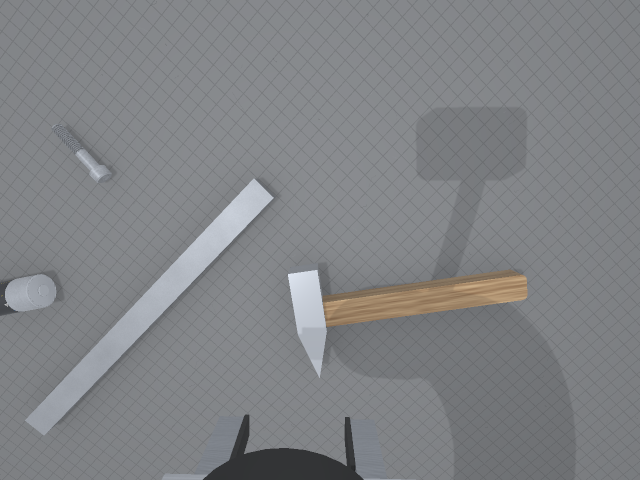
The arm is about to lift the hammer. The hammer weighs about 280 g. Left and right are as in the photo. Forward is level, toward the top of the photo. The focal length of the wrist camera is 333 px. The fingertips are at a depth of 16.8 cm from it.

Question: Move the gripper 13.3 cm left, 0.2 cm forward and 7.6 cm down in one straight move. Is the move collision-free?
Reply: Yes
